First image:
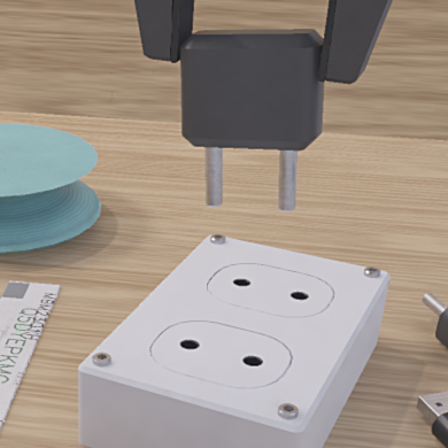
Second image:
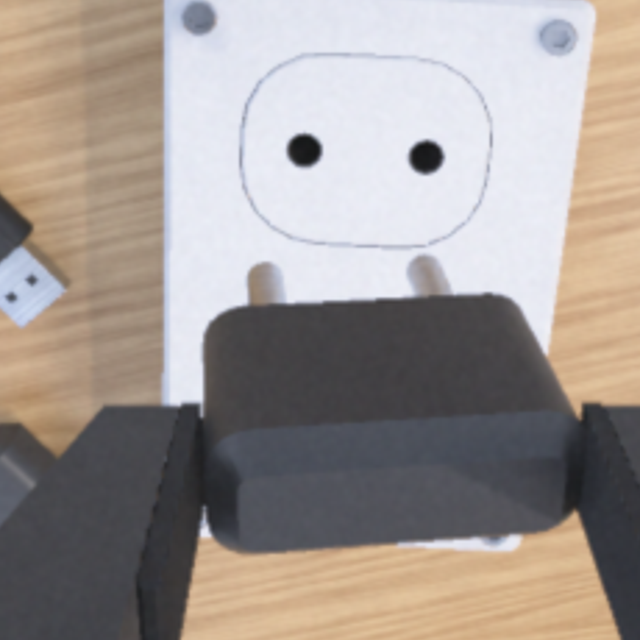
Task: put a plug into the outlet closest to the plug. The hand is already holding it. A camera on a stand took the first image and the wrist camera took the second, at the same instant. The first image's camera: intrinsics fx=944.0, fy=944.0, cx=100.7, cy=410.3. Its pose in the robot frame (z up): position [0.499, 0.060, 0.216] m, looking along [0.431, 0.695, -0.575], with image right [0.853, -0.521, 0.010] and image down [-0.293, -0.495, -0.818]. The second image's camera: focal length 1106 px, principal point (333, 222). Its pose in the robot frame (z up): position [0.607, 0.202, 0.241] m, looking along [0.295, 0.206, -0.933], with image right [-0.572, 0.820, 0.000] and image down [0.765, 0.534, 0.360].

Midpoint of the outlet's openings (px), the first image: (220, 352)
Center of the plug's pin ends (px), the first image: (249, 207)
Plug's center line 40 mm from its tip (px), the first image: (252, 40)
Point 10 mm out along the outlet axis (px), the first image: (223, 321)
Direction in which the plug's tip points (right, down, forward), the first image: [0.06, 0.88, 0.47]
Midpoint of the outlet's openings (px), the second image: (365, 154)
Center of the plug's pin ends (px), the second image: (344, 272)
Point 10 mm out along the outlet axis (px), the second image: (367, 174)
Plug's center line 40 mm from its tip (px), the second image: (400, 490)
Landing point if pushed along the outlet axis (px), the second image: (342, 159)
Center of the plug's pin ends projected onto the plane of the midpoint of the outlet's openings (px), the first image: (234, 354)

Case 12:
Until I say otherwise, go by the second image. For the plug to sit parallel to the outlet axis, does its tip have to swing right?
Yes

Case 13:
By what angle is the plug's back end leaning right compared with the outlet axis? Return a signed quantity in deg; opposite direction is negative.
6

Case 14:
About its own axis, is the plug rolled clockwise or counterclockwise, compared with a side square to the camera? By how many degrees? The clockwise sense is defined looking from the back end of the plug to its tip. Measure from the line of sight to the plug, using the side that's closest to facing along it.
Clockwise, 13°

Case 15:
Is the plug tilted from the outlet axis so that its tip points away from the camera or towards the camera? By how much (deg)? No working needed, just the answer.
Towards, 5°

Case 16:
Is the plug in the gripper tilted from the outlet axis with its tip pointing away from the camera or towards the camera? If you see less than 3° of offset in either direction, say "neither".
Towards

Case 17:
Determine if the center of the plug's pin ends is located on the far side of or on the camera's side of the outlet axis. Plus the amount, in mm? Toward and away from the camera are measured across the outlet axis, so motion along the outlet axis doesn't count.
Far side, 0.6 mm

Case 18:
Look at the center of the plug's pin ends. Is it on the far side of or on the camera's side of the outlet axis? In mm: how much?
Far side, 0.6 mm

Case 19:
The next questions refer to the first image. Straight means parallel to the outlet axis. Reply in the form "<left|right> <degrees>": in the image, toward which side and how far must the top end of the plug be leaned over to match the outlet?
right 5

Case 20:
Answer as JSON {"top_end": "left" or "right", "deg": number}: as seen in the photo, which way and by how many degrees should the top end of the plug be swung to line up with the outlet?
{"top_end": "right", "deg": 5}
